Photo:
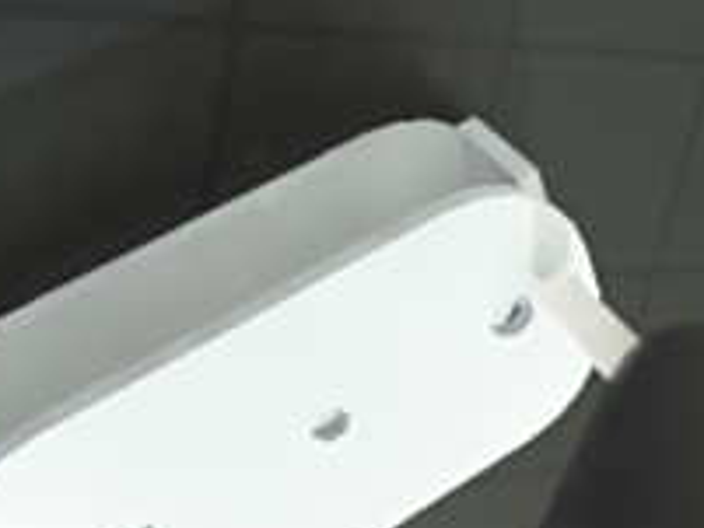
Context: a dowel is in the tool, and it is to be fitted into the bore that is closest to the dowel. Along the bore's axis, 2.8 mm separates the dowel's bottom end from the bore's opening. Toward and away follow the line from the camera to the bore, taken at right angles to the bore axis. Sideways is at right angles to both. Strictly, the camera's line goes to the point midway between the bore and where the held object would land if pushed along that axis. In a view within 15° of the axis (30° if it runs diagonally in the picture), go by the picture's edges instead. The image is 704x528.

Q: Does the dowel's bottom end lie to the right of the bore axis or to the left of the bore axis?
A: Right
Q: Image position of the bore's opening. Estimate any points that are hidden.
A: [513, 316]
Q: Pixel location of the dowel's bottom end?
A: [559, 291]
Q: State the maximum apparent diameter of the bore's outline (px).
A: 51
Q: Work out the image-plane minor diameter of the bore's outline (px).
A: 36
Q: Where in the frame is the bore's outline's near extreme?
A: [499, 303]
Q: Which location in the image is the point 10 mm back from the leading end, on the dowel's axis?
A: [598, 332]
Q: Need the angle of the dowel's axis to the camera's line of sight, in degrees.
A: 47
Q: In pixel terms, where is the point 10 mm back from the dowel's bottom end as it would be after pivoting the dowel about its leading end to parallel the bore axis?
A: [598, 329]
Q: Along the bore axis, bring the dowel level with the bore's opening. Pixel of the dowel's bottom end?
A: [549, 281]
